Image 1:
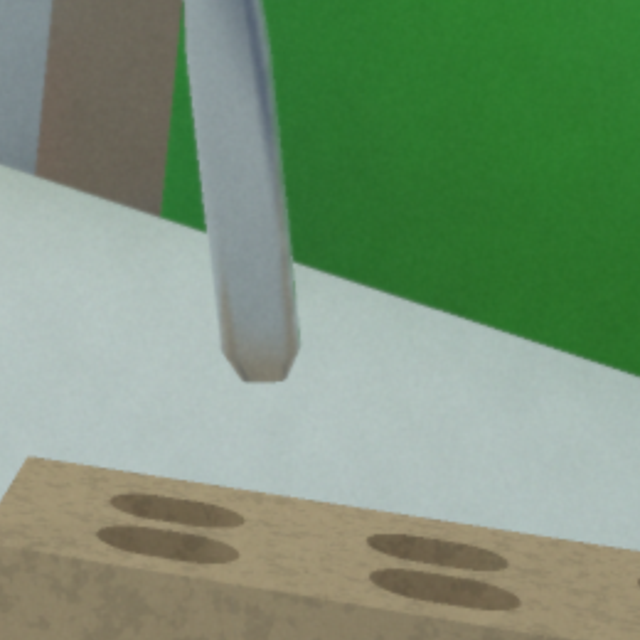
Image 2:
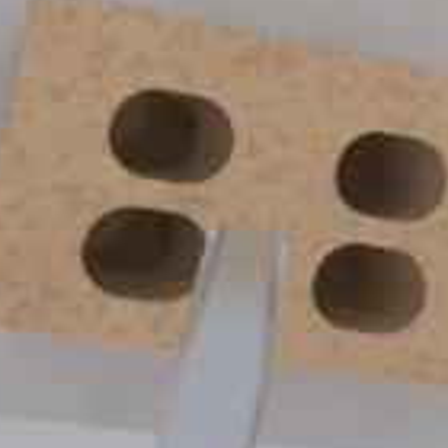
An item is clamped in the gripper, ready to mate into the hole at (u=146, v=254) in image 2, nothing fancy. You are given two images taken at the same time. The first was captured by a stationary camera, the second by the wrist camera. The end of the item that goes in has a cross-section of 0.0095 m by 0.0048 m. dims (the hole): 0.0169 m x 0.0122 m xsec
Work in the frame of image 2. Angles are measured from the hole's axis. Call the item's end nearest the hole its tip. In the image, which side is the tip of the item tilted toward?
Right
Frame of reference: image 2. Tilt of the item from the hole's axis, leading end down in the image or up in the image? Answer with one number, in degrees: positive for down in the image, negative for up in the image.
-16
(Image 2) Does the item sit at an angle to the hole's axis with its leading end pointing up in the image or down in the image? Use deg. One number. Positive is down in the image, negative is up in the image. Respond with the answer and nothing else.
-16
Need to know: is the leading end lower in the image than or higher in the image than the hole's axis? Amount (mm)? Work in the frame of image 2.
Higher, 4.3 mm
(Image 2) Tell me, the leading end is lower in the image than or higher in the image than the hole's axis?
Higher
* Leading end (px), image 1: (264, 376)
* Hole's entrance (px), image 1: (167, 544)
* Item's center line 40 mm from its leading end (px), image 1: (230, 66)
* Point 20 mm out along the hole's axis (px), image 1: (184, 377)
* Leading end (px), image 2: (249, 233)
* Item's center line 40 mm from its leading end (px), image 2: (218, 389)
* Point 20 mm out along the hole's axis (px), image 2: (165, 272)
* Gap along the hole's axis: 20.2 mm
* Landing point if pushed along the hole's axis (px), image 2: (222, 219)
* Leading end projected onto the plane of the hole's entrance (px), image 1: (246, 542)
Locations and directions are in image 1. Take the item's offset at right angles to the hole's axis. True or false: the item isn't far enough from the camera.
False
